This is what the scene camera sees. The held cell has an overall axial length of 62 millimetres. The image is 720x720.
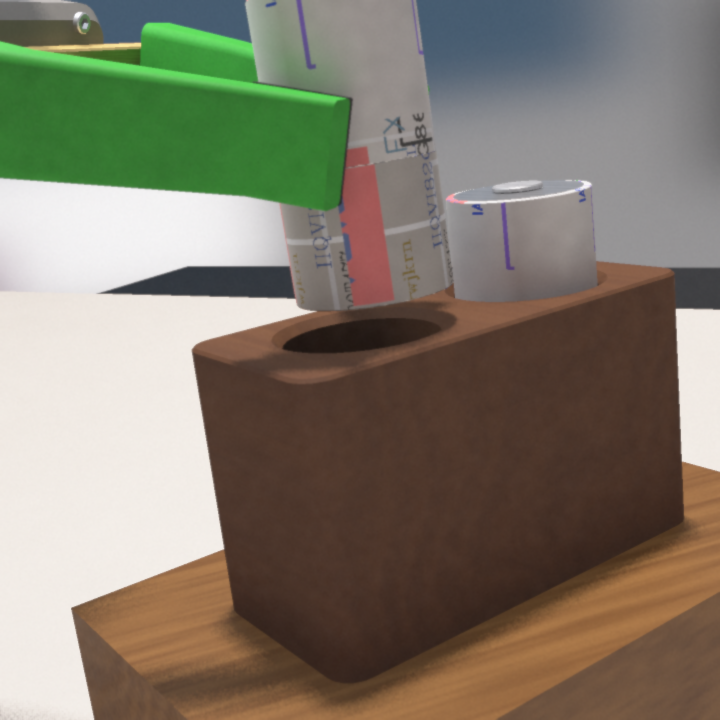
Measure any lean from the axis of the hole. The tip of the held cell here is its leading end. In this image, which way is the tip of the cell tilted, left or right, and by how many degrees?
Right, 2 degrees
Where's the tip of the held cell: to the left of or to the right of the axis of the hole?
right
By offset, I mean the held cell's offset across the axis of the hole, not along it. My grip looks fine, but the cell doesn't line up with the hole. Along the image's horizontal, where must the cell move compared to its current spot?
To the left of it.
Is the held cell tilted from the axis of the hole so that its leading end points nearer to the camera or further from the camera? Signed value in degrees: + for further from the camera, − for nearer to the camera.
-2
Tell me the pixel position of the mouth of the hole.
(360, 328)
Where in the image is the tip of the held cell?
(375, 293)
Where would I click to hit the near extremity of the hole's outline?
(362, 348)
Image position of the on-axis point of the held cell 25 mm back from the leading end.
(356, 173)
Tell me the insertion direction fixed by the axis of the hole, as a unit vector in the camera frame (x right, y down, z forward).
[0.12, 0.96, 0.26]
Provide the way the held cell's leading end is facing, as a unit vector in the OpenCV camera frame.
[0.15, 0.96, 0.22]
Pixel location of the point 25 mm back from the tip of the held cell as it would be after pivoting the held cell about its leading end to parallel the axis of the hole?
(361, 173)
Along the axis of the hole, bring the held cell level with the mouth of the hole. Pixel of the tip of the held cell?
(378, 326)
